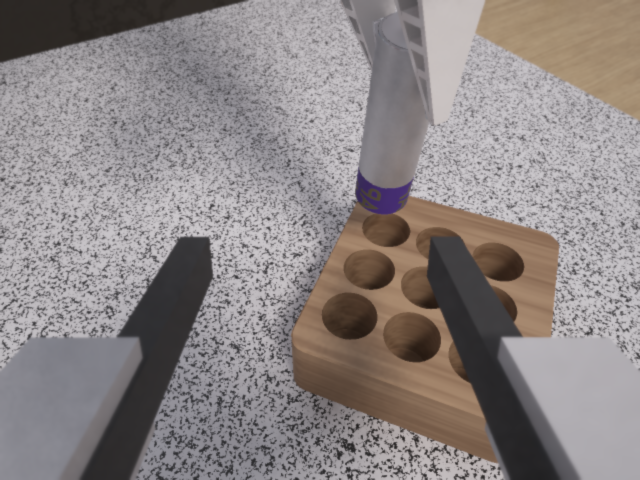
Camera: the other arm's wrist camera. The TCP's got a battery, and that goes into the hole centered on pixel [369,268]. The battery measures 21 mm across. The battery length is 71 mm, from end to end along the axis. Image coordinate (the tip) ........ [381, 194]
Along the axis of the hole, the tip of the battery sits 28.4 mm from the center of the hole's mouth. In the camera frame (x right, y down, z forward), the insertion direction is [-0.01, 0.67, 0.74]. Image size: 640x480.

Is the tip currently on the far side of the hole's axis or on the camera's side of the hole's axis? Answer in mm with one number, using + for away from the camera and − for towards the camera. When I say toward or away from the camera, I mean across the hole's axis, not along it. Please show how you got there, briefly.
Tip at [381, 194], hole at [369, 268]
Gap along the axis ≈ 28.4 mm
Pushed straight in, it lands at [374, 242]
Its miss has a component of 27.2 px away from the camera
Scale that way ≈ 1.78 px/mm
Offset = 27.2 / 1.78 = 15.3 mm
Answer: 15.3

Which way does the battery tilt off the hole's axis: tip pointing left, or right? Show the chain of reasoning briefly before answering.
Tip at [381, 194]
50 mm back along its center line: [403, 89]
If it were straight, that would be at [398, 77]
The difference has a component of 6.7 px right
At about 3.2 px/mm, that's 6.7 / 3.2 = 2.1 mm
Its tail end leans asin(2.1 / 50) = 2° that way, so its tip points left
Answer: left

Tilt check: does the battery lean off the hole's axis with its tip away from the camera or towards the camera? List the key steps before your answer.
If it were straight, the battery would be seen about 48° from end-on
It's seen about 41° from end-on
Its tail end leans 48 - 41 = 7° towards the camera, so its tip points away from the camera
Answer: away

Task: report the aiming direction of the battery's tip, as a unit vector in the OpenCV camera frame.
[-0.03, 0.57, 0.82]

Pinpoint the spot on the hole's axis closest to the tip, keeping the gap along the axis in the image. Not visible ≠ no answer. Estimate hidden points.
[375, 221]

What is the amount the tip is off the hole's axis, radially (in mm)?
15.3
